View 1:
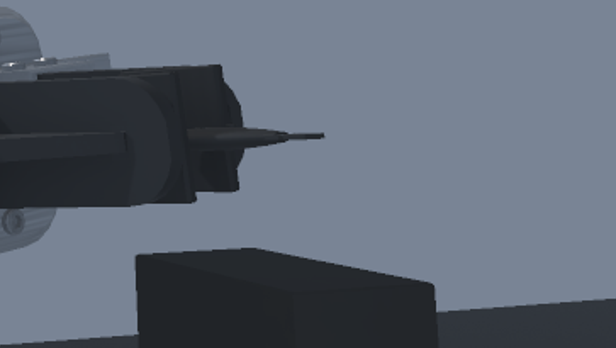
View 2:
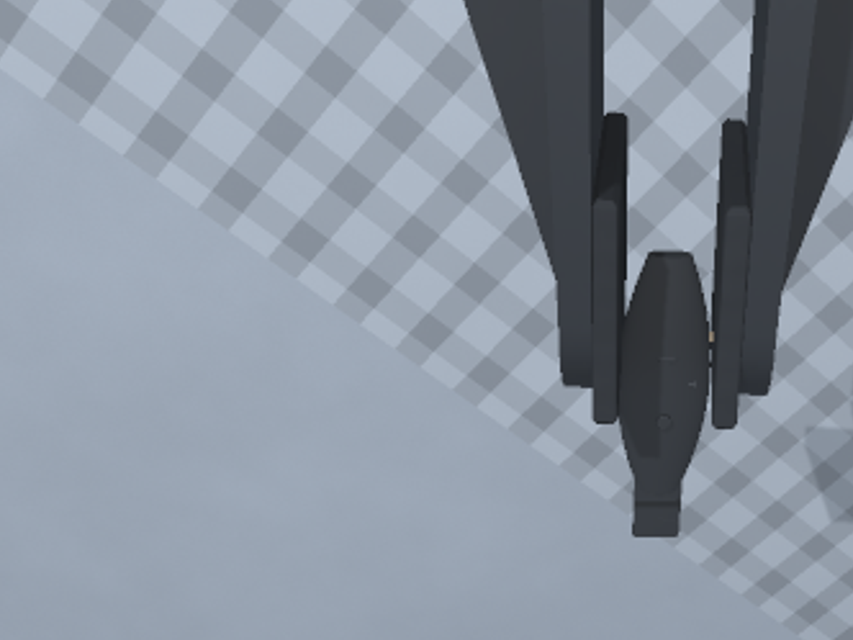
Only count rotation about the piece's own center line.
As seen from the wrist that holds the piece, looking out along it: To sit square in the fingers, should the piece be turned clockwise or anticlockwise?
Clockwise

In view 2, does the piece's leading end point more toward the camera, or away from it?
Away
